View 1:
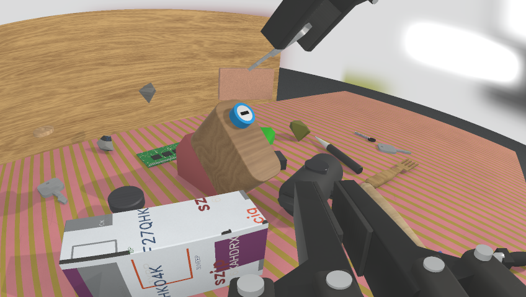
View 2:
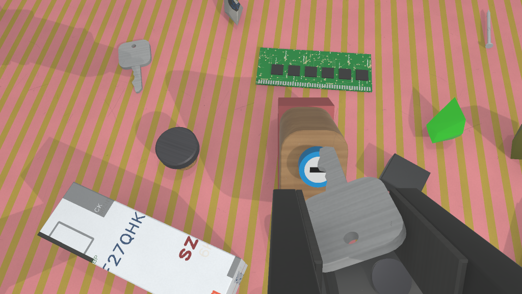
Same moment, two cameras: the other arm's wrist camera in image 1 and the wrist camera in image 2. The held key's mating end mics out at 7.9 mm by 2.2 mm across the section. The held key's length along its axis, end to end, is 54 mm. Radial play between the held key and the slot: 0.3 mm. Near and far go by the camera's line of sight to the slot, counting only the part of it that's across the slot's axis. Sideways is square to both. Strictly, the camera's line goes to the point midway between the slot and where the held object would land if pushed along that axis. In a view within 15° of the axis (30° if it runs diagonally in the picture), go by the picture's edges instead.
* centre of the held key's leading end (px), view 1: [249, 69]
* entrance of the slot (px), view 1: [244, 113]
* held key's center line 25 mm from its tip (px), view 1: [273, 51]
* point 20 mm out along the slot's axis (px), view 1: [259, 98]
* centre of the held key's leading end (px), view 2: [323, 149]
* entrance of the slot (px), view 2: [318, 169]
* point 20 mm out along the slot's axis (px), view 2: [324, 188]
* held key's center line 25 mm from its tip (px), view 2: [336, 188]
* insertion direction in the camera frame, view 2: [0.03, -0.34, 0.94]
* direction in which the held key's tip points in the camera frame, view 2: [0.00, -0.49, 0.87]
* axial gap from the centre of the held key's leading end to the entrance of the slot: 27.6 mm
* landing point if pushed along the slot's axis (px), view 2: [315, 129]
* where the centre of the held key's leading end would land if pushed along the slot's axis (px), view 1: [229, 91]
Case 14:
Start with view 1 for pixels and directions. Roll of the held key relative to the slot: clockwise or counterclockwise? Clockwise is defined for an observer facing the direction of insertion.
counterclockwise
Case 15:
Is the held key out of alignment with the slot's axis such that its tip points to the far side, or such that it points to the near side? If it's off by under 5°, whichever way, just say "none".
none
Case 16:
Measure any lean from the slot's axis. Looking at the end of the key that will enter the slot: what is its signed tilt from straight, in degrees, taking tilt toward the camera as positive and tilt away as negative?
-2°
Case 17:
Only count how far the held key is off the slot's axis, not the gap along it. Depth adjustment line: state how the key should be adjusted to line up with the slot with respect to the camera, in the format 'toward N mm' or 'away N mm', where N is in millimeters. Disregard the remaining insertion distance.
toward 6.6 mm
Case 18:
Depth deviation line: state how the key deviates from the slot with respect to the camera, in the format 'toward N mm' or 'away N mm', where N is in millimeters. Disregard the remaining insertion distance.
away 6.6 mm
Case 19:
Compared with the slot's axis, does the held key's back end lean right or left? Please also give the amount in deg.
9° right
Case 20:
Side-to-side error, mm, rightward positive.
-19.6 mm
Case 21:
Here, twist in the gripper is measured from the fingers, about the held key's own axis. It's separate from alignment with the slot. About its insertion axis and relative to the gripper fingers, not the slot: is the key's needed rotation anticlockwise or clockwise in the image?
clockwise
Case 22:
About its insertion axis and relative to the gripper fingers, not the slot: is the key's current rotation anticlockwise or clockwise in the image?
anticlockwise
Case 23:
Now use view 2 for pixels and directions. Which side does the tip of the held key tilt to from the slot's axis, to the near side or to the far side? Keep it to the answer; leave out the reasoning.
near side
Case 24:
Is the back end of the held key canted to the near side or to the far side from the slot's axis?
far side
